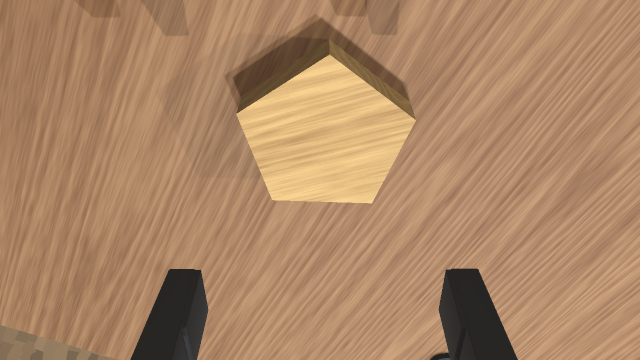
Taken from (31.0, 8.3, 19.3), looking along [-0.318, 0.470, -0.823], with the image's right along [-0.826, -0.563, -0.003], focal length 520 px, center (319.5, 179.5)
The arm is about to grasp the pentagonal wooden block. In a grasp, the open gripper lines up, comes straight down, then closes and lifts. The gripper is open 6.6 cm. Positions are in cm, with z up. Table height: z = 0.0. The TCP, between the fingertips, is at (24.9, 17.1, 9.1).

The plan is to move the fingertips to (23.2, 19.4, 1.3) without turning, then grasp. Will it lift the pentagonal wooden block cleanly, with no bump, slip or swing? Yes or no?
Yes

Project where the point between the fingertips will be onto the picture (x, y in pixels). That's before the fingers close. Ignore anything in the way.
(325, 202)

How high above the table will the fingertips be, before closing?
1.3 cm
